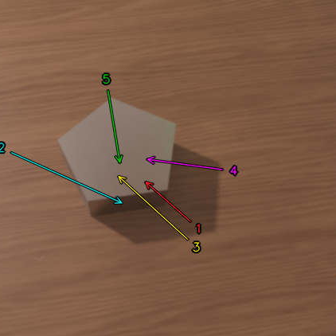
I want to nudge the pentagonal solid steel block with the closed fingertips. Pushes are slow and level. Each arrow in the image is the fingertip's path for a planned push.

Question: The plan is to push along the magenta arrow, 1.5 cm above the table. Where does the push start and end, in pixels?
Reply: From [222, 169] to [147, 159]

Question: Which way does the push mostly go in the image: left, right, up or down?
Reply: left

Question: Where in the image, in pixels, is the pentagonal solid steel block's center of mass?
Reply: [120, 157]

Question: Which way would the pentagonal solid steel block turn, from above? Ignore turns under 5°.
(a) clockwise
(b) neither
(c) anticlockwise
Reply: b
